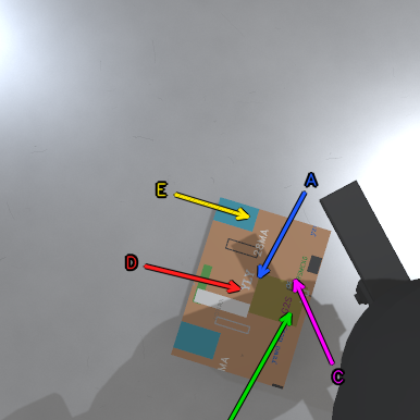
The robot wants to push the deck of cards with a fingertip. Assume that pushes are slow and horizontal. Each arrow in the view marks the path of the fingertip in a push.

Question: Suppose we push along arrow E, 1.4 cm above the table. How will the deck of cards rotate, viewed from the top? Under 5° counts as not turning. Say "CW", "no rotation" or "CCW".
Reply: CW
